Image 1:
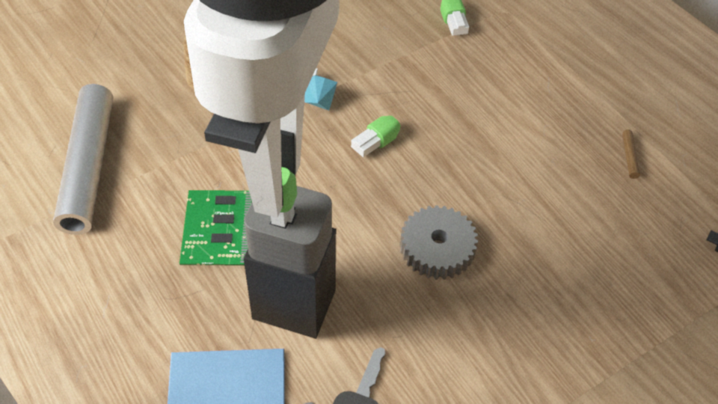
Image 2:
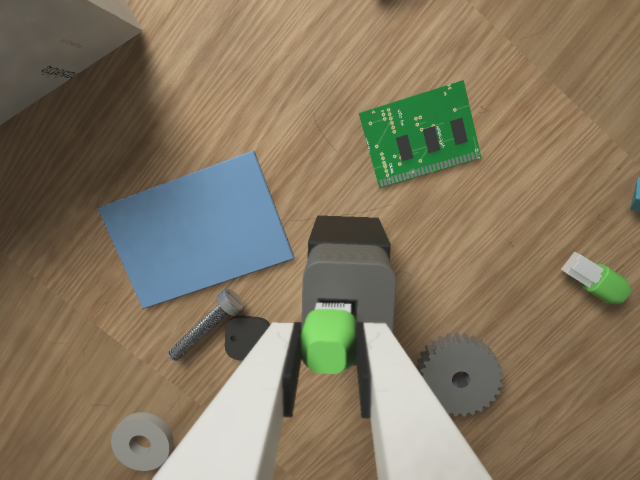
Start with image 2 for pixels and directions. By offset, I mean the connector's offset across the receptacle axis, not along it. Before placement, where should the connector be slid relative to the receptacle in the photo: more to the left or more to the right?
It should be slid more to the right.
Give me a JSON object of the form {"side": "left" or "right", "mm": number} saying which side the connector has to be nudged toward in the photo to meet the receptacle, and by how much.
{"side": "right", "mm": 1.1}
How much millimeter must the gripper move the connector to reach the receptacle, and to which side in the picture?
1.1 mm to the right
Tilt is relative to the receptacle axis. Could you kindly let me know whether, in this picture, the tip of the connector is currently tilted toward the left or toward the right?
The tip is tilted toward the right.
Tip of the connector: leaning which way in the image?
Right
